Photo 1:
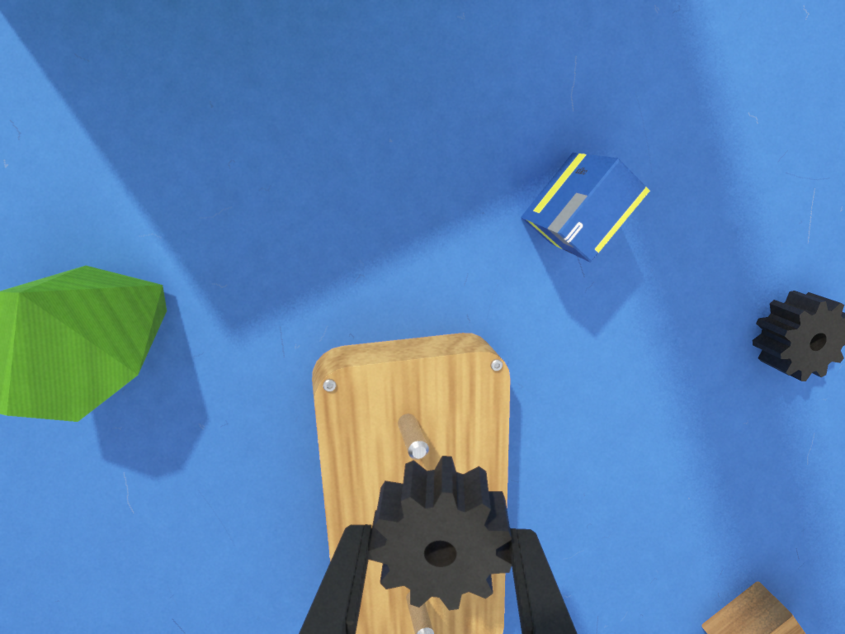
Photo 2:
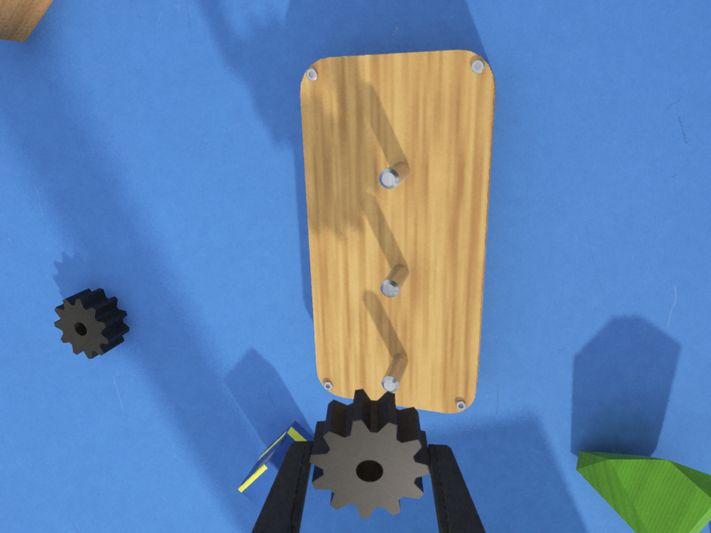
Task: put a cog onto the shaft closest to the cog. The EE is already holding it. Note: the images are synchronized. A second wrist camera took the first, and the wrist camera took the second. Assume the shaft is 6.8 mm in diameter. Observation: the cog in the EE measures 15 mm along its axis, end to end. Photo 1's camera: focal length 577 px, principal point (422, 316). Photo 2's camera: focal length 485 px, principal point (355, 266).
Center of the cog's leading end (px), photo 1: (440, 512)
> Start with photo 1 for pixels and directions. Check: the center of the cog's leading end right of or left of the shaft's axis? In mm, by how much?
Left, 0.7 mm
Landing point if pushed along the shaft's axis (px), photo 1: (417, 452)
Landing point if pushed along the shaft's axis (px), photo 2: (391, 386)
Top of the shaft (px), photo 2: (389, 385)
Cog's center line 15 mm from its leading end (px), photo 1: (440, 552)
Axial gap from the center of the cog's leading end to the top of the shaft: 30.0 mm
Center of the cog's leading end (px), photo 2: (370, 436)
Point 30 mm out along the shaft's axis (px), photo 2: (367, 435)
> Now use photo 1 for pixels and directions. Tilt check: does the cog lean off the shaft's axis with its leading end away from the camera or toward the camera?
Away
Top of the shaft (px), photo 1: (419, 452)
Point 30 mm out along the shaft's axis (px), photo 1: (443, 512)
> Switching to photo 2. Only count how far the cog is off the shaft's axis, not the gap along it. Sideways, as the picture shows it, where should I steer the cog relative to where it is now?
Further left
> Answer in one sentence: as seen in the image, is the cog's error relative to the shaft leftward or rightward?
Its error is rightward.
